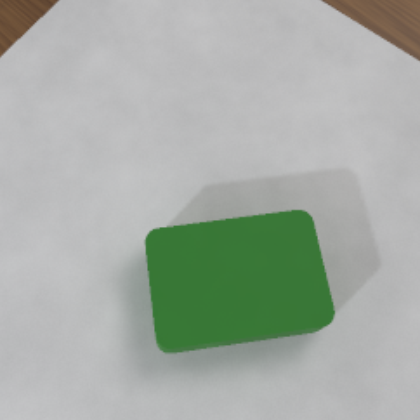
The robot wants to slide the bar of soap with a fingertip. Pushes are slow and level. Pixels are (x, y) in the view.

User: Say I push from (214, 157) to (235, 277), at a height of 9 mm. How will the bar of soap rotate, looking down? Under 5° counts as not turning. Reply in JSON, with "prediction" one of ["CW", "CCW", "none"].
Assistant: {"prediction": "none"}
